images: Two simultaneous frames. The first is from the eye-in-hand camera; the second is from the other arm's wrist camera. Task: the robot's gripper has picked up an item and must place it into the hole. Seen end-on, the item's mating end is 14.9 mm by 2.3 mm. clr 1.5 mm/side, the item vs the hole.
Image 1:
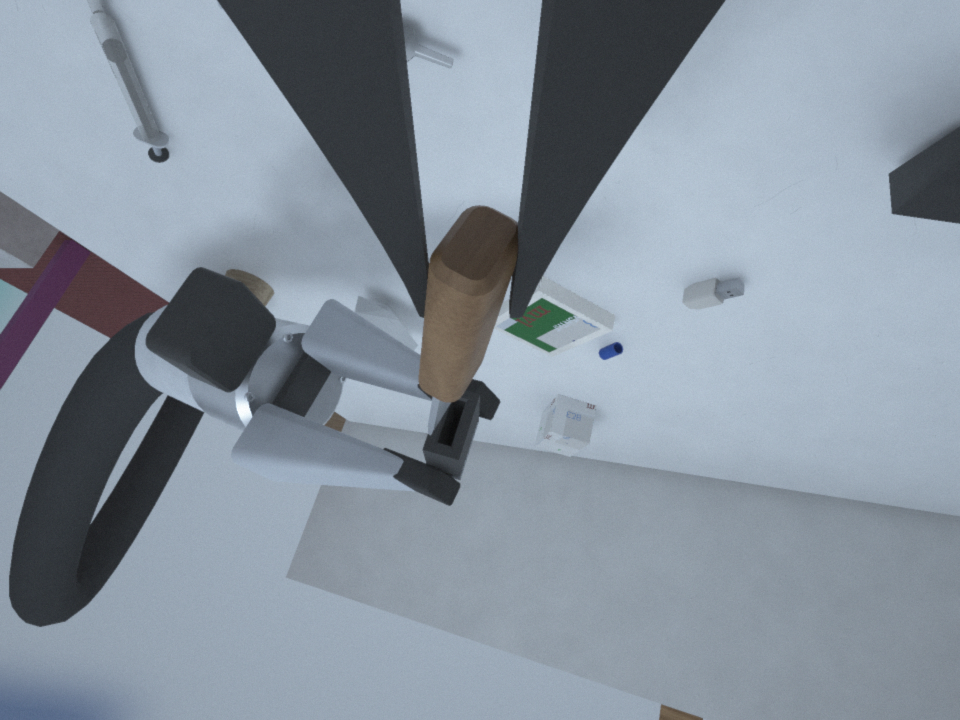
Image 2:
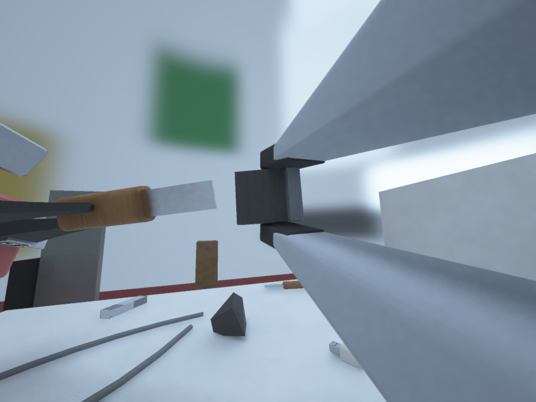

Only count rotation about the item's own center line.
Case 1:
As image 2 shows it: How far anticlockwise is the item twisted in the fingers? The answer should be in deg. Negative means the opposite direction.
29

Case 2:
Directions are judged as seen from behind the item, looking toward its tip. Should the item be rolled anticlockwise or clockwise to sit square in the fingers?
Anticlockwise

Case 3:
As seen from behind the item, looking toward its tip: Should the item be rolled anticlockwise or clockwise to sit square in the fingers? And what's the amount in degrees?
29° anticlockwise
